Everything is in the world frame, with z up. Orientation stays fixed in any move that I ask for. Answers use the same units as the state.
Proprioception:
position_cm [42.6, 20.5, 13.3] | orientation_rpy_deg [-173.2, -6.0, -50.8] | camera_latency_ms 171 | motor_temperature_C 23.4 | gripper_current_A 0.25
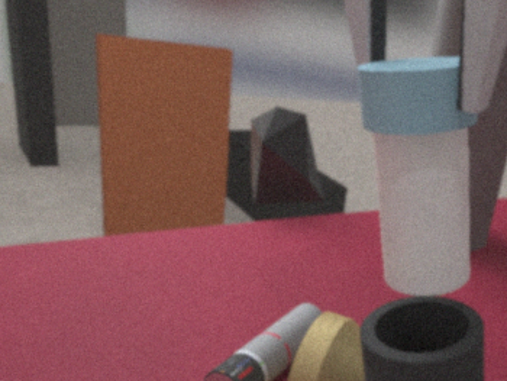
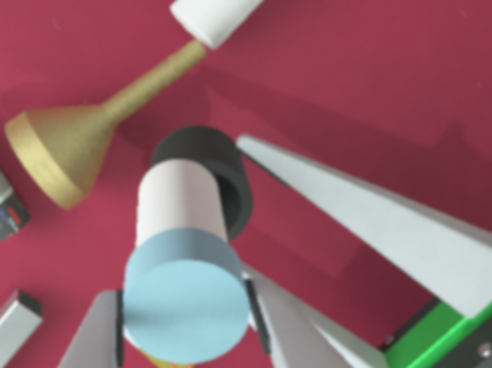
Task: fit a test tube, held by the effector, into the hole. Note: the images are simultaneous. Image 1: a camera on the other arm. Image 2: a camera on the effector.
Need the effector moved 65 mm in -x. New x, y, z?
[36.1, 20.5, 13.3]
